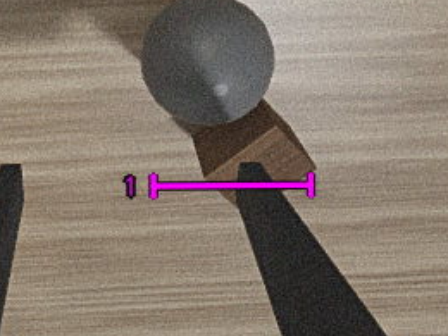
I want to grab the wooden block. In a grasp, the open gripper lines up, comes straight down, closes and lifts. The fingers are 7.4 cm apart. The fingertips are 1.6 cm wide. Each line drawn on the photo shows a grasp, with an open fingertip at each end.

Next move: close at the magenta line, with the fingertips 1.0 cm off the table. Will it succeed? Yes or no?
No
